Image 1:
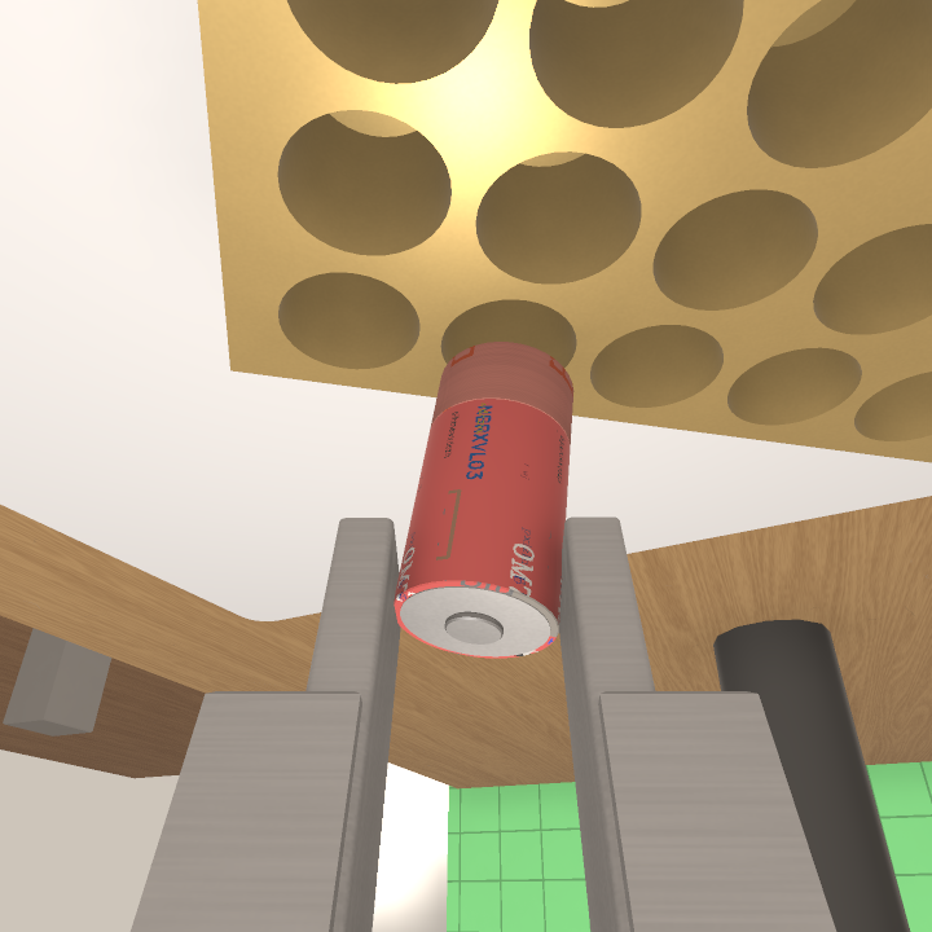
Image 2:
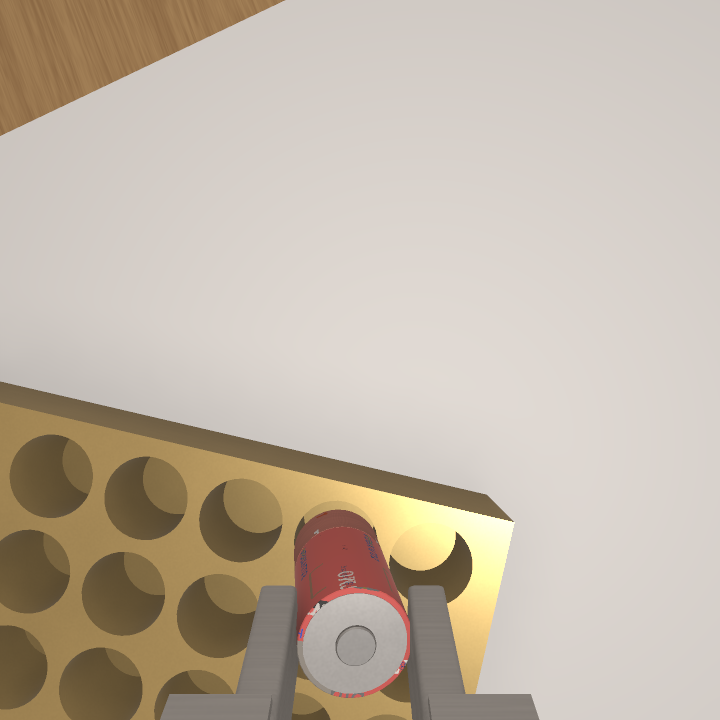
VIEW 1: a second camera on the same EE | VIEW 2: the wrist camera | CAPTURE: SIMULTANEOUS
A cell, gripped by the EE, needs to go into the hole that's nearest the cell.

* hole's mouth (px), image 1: [508, 347]
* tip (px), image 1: [506, 389]
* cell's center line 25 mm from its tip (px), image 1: [492, 493]
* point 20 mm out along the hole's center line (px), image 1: [511, 429]
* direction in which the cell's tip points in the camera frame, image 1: [0.13, -0.79, 0.60]
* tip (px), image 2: [336, 550]
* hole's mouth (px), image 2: [335, 542]
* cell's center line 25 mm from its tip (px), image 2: [344, 589]
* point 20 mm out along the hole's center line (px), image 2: [332, 563]
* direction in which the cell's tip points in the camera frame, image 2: [-0.13, -0.09, 0.99]
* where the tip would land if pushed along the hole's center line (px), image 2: [337, 540]
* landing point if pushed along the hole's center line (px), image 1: [505, 350]
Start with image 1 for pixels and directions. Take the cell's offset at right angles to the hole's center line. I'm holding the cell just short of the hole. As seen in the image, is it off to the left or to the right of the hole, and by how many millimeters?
To the left, 0.6 mm
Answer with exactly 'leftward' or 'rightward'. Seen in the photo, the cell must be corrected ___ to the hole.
rightward
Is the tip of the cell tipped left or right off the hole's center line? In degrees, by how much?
7° right
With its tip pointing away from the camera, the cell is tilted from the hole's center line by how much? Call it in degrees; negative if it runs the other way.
6
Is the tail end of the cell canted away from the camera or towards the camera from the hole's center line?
towards
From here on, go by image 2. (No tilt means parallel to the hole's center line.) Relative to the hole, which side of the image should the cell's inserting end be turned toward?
Right
